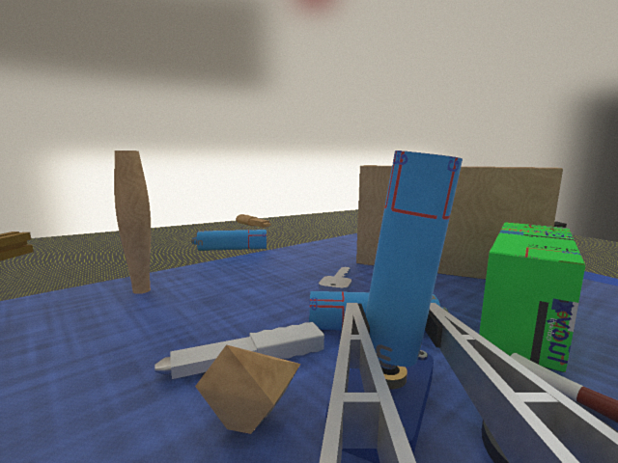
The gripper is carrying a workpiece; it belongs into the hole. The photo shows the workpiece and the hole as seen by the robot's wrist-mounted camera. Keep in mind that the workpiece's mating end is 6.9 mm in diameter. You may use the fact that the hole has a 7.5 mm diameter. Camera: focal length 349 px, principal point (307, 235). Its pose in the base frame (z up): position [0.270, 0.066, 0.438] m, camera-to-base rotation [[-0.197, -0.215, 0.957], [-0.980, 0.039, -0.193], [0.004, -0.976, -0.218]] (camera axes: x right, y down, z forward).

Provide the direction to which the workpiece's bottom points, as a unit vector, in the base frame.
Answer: [0.03, 0.12, -0.99]

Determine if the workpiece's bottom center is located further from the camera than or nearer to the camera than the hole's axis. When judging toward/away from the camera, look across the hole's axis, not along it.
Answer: nearer

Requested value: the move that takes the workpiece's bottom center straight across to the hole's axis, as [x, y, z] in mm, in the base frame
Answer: [6.9, -4.4, 0.0]

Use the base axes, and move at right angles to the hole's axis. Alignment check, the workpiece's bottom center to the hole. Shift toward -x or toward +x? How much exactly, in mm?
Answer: 7 mm +x

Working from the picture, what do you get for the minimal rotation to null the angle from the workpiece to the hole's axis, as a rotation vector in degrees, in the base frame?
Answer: [-7, 2, 0]

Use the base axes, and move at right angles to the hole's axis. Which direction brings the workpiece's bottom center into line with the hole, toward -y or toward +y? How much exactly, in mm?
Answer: 4 mm -y

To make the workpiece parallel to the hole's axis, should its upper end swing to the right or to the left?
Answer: left

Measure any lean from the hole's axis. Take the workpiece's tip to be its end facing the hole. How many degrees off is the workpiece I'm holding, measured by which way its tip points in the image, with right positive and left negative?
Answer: -6.9°

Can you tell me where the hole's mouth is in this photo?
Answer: (388, 368)

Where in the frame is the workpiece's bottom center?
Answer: (386, 364)

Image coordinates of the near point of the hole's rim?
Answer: (388, 374)

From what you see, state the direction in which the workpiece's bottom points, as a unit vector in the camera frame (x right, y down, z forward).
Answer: [-0.13, 0.97, 0.22]

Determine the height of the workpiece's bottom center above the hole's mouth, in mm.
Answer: 7

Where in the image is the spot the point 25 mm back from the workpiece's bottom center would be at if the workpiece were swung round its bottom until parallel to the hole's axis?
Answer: (390, 299)

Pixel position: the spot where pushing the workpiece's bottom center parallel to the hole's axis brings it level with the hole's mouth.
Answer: (385, 381)
